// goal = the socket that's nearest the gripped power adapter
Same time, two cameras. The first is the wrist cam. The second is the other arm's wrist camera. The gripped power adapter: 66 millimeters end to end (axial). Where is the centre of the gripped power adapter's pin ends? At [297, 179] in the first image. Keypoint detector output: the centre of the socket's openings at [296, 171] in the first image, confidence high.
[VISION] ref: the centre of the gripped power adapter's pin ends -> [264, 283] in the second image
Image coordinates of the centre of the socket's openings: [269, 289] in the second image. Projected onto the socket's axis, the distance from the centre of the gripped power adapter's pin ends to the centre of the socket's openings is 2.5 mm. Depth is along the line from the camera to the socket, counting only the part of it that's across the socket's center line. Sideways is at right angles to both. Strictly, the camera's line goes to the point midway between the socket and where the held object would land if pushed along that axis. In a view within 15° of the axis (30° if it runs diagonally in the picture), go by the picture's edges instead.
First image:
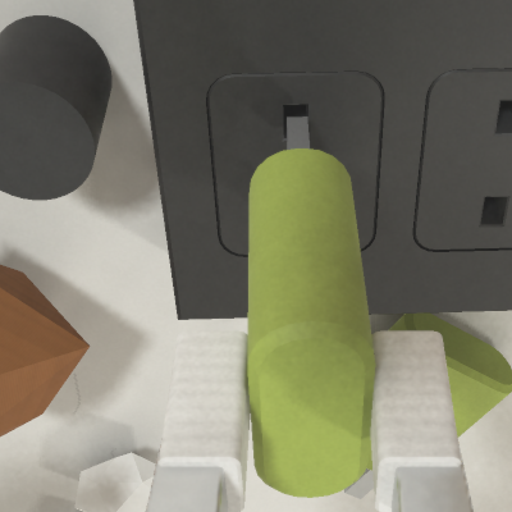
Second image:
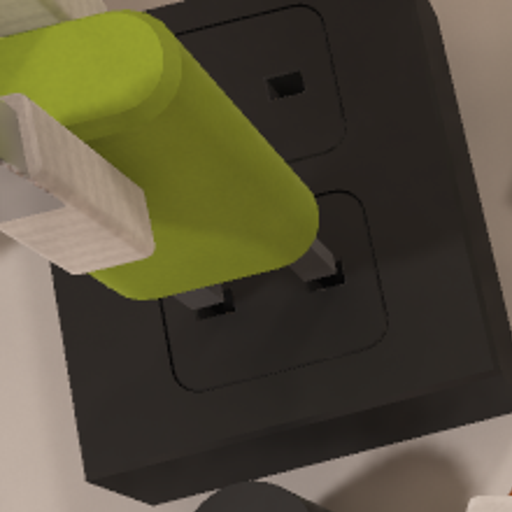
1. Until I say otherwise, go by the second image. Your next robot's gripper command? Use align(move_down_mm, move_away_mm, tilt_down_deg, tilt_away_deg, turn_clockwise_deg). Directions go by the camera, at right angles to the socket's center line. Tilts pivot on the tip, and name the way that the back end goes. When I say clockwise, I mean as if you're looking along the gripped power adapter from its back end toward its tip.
align(0.3, 0.0, 0, 0, 0)
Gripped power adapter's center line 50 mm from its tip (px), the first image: [307, 349]
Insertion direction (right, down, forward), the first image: [-0.04, -0.71, 0.71]
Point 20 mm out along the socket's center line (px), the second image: [216, 244]
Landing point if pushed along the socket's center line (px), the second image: [270, 288]
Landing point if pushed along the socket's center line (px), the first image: [297, 172]
